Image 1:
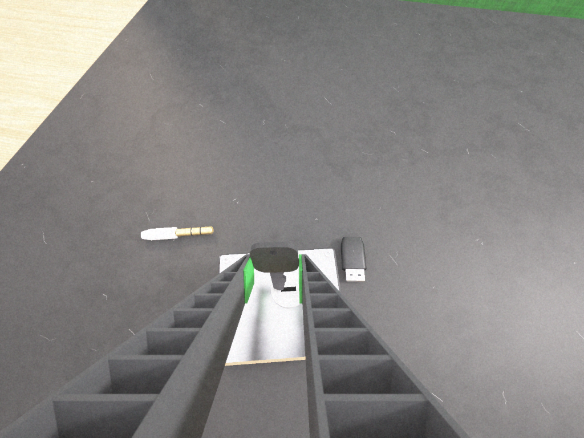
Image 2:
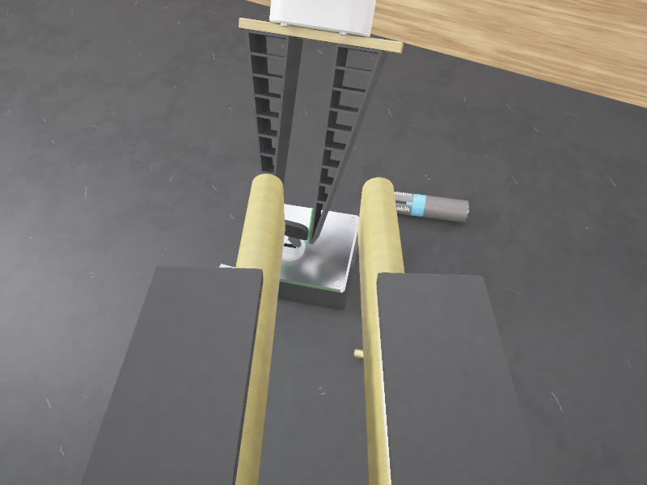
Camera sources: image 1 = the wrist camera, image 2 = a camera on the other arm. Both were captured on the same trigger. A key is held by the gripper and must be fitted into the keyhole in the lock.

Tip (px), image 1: (281, 288)
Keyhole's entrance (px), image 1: (288, 289)
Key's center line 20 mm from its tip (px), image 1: (278, 272)
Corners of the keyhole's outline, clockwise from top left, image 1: (280, 287), (295, 286), (296, 290), (281, 291)
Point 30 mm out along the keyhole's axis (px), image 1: (288, 276)
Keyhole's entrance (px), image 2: (290, 245)
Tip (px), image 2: (295, 245)
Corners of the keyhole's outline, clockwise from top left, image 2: (284, 243), (296, 245), (295, 248), (283, 246)
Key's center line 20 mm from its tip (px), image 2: (292, 236)
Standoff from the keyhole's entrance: 2.0 mm
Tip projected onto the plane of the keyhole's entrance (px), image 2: (295, 246)
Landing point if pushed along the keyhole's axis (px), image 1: (281, 289)
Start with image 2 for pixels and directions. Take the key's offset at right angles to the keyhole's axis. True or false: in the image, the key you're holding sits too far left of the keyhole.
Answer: False
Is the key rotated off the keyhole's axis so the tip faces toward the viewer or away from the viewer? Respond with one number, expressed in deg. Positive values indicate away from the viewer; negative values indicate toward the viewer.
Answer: 13
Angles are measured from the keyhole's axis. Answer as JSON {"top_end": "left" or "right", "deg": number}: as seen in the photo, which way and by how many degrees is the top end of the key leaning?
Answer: {"top_end": "left", "deg": 3}
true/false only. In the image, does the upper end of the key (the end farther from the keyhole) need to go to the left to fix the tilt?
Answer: false
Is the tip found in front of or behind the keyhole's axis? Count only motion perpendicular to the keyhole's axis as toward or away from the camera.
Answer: In front
